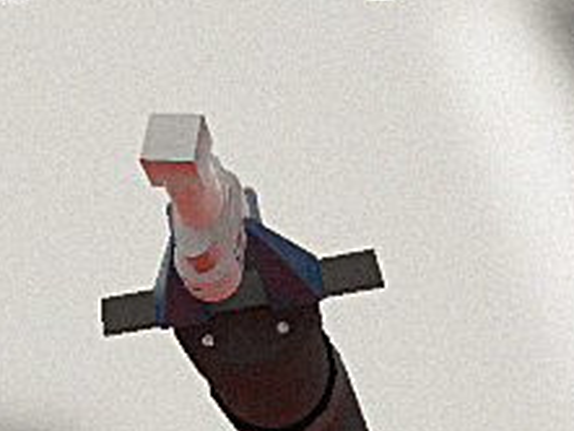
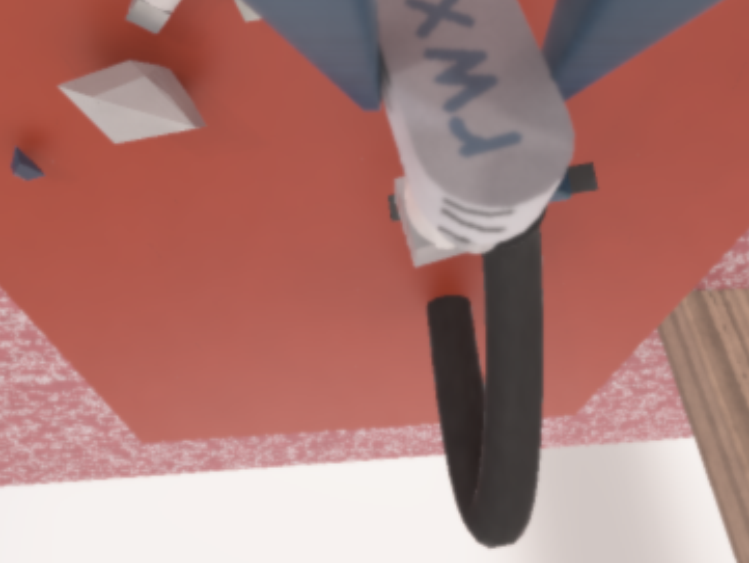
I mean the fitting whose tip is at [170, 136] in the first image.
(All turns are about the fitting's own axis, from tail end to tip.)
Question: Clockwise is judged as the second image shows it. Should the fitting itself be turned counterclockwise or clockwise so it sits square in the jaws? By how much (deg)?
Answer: Clockwise, 16°
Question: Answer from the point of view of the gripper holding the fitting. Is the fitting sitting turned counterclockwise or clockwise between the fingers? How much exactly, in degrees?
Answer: Counterclockwise, 16°
